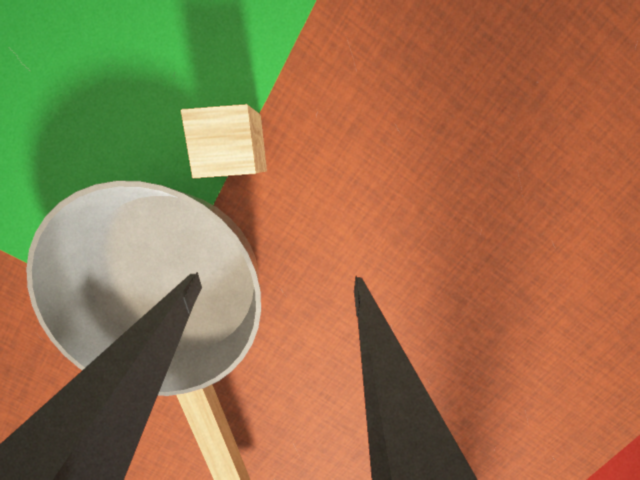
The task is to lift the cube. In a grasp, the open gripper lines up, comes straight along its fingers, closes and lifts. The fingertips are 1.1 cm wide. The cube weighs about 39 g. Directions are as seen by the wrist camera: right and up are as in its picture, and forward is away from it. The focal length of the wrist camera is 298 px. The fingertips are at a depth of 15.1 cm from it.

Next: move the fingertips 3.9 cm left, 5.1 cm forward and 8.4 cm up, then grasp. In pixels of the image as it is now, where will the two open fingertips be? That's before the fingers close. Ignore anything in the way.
[172, 145] and [287, 147]

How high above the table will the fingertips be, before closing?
2.3 cm

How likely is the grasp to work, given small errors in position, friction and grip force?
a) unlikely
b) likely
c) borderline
b

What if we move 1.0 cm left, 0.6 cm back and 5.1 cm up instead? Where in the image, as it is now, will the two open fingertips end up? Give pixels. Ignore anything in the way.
[175, 175] and [336, 179]

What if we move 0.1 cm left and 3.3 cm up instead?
[197, 215] and [352, 218]

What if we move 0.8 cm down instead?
[200, 295] and [354, 299]

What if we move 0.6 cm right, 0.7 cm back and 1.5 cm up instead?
[207, 250] and [369, 254]
